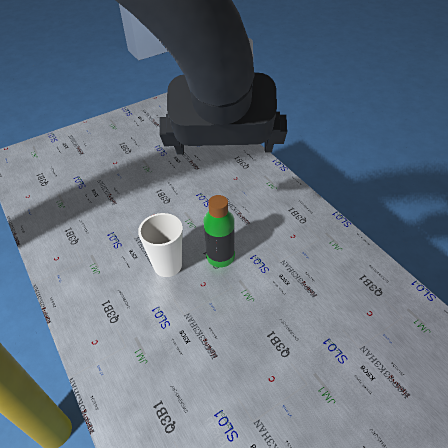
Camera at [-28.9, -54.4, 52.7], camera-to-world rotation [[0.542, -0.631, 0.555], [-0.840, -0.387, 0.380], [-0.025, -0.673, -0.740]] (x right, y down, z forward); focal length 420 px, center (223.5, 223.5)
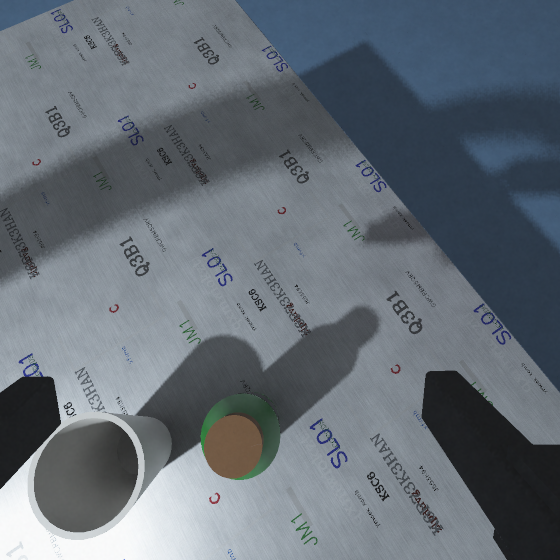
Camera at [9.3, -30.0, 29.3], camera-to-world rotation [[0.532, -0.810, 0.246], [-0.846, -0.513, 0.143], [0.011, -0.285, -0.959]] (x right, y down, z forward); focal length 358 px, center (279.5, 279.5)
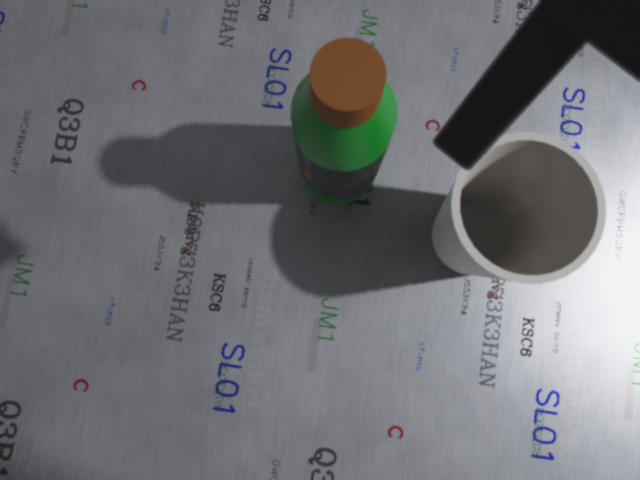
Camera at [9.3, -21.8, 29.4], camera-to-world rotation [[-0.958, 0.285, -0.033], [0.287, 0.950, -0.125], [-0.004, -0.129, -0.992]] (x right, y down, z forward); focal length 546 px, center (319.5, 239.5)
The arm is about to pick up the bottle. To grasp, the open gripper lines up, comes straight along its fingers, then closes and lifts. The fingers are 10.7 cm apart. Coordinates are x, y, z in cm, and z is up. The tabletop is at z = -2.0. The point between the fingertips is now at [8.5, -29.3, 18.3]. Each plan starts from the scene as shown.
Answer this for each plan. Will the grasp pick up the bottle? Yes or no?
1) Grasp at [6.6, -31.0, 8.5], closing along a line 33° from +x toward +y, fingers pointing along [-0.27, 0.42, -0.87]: No
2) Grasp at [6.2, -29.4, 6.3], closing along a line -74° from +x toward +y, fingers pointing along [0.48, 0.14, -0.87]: Yes
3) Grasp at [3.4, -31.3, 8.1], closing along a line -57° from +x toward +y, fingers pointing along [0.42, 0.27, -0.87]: No
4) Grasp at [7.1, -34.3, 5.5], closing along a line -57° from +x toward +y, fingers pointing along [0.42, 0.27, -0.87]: No
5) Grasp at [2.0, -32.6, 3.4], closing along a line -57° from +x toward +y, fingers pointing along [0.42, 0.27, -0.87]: No
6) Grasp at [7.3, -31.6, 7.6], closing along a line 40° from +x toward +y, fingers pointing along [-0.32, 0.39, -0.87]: No
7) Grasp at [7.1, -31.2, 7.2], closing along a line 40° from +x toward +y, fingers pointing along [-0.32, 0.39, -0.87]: No
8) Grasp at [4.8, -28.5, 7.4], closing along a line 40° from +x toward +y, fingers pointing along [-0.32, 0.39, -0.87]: Yes
